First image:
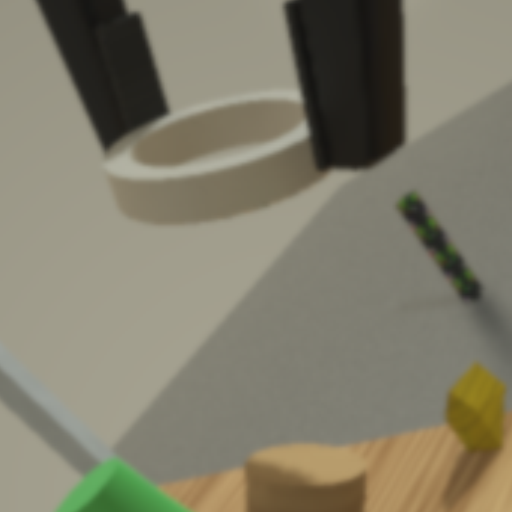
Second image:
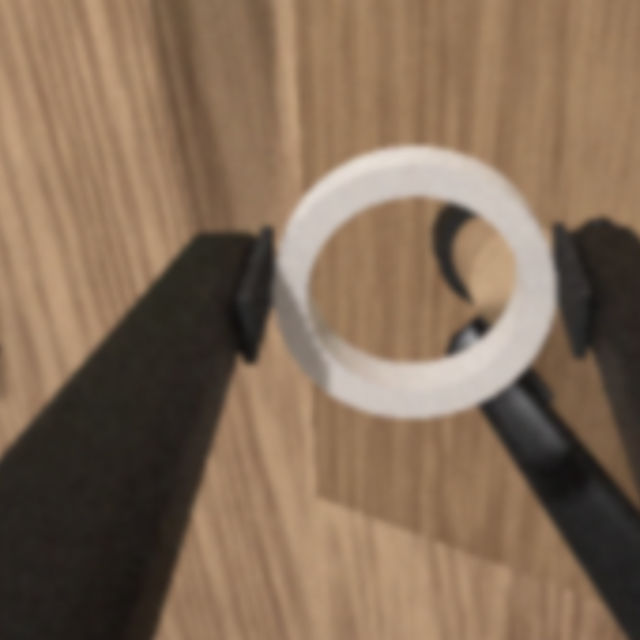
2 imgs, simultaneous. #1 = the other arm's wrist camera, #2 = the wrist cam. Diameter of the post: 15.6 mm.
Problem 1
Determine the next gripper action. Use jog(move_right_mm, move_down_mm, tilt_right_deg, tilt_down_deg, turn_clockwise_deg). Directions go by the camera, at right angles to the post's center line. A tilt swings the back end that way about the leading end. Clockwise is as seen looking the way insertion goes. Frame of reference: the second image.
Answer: jog(15.9, 4.1, -2, -21, 0)
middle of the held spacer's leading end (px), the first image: (230, 175)
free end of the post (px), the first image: (305, 463)
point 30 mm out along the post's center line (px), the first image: (305, 216)
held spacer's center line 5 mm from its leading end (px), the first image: (219, 134)
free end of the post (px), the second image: (526, 281)
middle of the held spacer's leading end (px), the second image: (413, 273)
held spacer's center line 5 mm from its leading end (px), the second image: (415, 294)
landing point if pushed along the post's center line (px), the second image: (412, 253)
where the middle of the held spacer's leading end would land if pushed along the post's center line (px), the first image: (238, 431)

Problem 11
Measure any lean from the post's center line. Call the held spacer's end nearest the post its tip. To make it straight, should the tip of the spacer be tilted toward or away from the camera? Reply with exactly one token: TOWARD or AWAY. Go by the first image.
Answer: TOWARD
